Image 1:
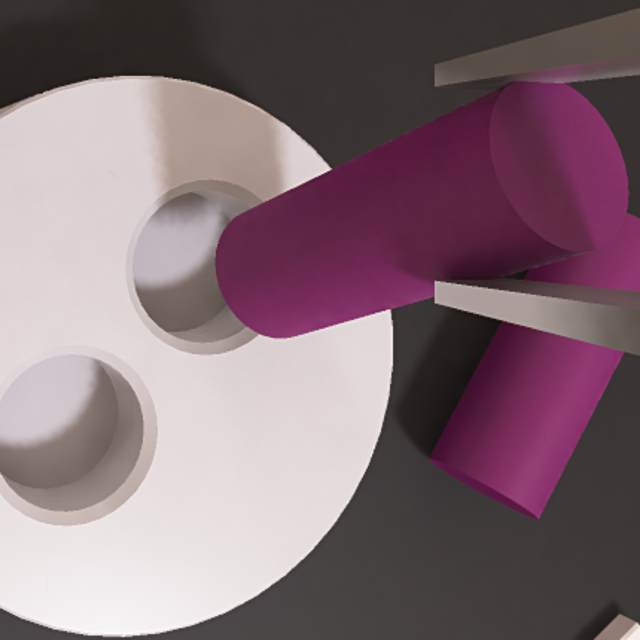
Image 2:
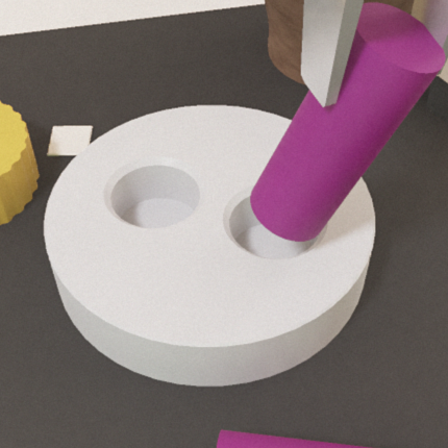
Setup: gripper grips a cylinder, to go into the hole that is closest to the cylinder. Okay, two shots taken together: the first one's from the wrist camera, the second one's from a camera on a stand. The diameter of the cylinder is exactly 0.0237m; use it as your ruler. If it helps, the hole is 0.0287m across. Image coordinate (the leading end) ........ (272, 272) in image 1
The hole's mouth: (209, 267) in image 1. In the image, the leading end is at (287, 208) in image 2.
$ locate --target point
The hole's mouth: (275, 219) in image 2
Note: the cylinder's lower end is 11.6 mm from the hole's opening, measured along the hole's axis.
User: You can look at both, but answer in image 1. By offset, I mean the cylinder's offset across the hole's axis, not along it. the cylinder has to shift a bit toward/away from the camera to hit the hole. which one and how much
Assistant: toward, 7.2 mm

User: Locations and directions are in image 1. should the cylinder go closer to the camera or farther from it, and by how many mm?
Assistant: closer to the camera, 7.2 mm

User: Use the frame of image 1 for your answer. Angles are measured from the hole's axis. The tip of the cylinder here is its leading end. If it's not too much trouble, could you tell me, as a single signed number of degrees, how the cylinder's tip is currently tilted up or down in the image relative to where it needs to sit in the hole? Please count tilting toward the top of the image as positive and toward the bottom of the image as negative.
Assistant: -19°

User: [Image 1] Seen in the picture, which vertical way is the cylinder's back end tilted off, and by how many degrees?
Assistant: Up, 19°

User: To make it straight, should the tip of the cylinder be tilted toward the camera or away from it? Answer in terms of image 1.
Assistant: The tip should be tilted 8° away from the camera.

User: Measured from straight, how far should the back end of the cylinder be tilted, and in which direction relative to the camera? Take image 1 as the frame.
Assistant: 8°, toward the camera
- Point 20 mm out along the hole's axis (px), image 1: (254, 275)
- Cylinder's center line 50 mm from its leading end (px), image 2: (371, 81)
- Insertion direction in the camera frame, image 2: [-0.03, 0.65, 0.76]
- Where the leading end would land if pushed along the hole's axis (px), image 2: (285, 235)
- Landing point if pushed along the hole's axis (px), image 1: (245, 267)
